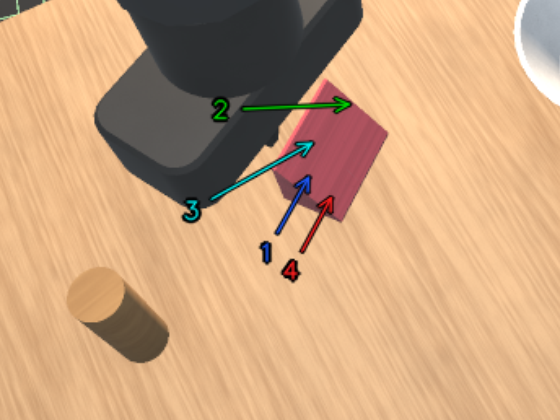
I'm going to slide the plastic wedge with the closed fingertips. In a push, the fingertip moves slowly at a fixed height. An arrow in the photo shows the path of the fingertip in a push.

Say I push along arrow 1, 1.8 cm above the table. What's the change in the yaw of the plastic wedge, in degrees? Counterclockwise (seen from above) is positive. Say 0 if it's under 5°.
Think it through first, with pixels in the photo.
The push goes from [277, 232] to [308, 177].
In the photo, it goes mostly up.
The center of mass is at [325, 151].
The push's line passes through the center of mass.
Pushing up, through the center of mass, slides it with almost no turn.
Answer: 0
